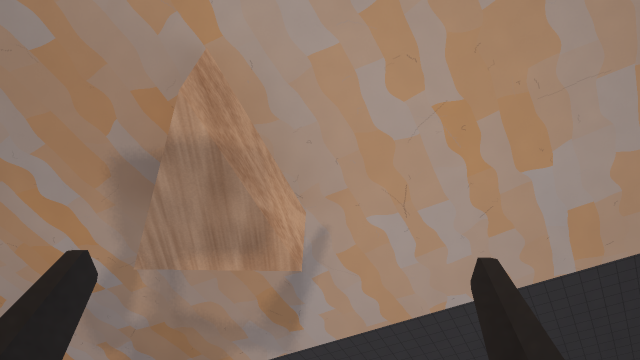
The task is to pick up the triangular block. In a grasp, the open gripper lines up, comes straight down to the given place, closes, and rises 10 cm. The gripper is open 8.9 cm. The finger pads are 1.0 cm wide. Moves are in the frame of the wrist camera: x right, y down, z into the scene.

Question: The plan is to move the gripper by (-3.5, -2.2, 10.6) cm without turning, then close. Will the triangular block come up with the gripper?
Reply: Yes

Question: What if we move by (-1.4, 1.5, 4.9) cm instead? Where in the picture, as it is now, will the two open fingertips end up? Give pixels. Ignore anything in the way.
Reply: (125, 279) and (383, 285)

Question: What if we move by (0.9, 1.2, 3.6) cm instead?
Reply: (180, 280) and (463, 286)

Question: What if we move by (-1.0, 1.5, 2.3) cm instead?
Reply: (98, 300) and (408, 306)
